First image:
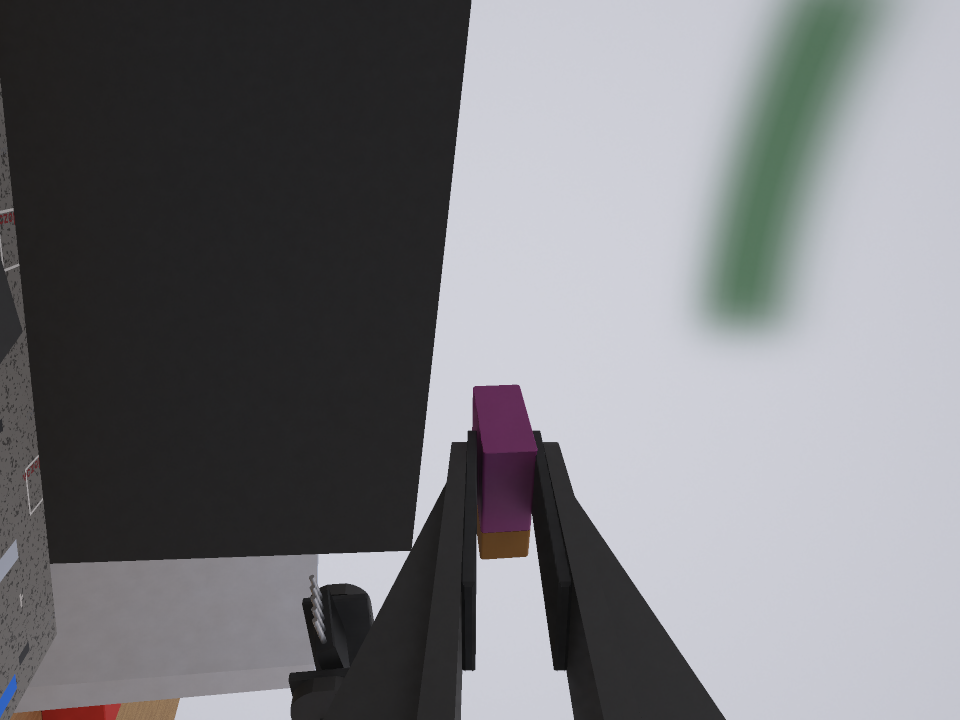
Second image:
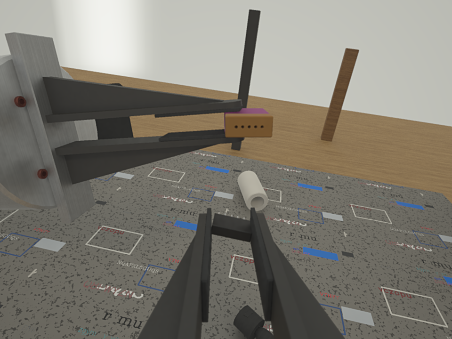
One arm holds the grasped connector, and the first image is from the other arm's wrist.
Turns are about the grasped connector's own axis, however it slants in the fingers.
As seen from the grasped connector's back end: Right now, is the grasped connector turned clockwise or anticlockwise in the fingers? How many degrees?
12.1 degrees clockwise

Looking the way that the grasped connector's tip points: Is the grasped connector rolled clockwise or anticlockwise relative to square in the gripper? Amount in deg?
12.1 degrees clockwise

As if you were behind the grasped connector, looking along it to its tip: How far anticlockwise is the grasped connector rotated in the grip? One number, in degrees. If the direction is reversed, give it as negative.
-12.1
